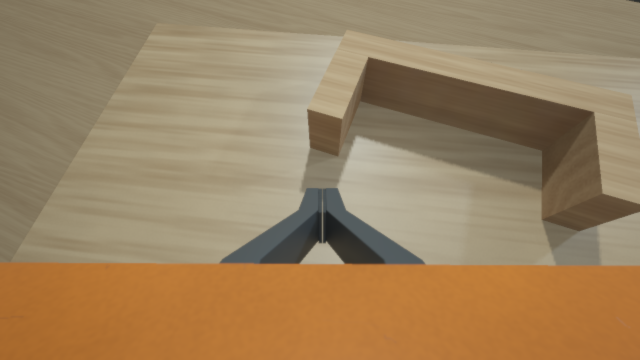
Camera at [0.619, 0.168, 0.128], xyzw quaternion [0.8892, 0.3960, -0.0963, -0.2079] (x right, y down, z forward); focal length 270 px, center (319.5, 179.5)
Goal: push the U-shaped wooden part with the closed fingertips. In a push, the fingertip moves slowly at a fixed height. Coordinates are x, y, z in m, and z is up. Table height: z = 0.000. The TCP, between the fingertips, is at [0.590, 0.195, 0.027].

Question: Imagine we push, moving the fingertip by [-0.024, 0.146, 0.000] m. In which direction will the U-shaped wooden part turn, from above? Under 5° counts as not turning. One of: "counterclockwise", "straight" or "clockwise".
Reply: clockwise

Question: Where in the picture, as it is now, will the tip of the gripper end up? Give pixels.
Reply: [479, 19]

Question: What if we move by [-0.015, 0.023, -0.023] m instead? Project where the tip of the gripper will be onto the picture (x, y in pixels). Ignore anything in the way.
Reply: [335, 171]

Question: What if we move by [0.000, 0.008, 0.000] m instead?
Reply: [336, 190]
